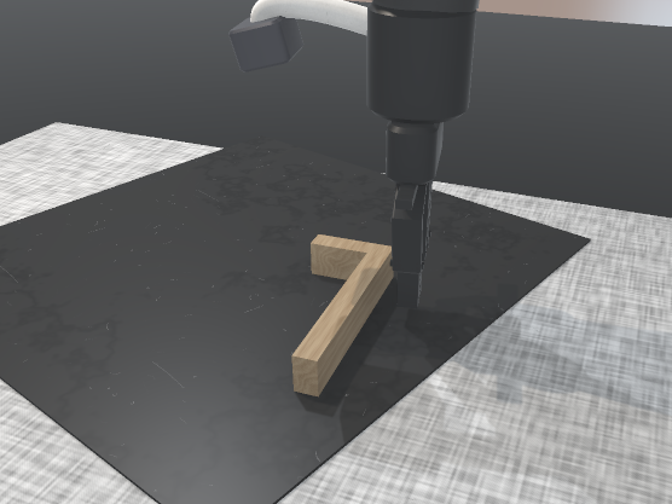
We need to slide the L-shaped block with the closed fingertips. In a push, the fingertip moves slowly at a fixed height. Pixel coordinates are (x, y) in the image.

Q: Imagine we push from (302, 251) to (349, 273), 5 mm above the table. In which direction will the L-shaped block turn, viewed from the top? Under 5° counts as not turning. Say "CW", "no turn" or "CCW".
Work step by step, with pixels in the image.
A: In the image, it goes mostly right.
The center of mass is at (347, 297). Projected to the push's height, it's at (347, 308).
The push's line passes above the center of mass.
Pushing right, above the center of mass, turns it clockwise.
Answer: CW
